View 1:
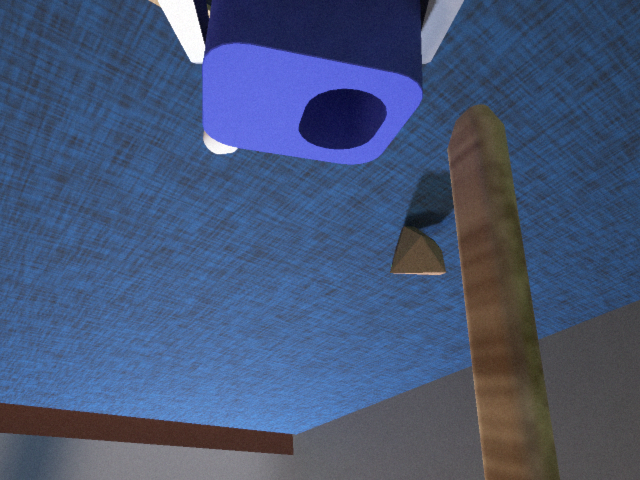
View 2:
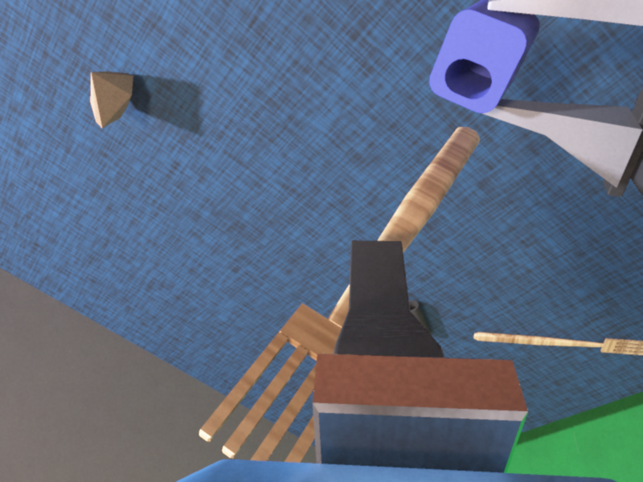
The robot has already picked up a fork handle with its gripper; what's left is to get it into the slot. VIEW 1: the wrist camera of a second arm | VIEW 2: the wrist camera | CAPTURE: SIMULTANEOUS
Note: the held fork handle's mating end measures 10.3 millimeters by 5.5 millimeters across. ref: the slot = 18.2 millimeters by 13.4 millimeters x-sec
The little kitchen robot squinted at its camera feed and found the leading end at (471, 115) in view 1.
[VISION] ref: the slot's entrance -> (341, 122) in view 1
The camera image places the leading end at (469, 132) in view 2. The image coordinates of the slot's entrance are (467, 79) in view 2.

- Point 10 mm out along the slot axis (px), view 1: (339, 176)
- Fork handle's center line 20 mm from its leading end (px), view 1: (488, 239)
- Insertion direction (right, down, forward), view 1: [0.05, -0.95, 0.31]
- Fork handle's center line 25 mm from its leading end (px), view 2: (452, 158)
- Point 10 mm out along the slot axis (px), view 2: (461, 85)
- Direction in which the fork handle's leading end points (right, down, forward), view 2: [0.48, -0.53, 0.70]
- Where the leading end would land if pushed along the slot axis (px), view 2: (470, 131)
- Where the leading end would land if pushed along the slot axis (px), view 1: (471, 108)
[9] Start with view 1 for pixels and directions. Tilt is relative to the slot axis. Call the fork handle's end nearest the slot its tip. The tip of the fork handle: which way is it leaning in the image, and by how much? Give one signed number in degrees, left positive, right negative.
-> 3°
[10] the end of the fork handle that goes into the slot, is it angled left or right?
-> left
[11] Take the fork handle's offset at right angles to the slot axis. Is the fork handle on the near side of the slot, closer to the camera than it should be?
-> Yes
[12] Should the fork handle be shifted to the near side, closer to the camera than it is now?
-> No
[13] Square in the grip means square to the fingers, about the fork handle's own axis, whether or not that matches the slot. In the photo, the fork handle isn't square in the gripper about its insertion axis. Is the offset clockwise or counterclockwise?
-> Clockwise
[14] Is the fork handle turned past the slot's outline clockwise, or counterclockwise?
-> clockwise
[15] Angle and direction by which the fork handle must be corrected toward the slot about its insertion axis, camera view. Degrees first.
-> 3° counterclockwise
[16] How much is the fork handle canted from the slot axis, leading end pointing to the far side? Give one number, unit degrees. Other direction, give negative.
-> -2
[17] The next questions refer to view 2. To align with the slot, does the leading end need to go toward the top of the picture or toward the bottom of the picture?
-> Up
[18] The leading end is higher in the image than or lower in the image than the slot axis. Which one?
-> Lower
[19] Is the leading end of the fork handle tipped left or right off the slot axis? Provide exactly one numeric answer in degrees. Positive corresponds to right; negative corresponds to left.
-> 1
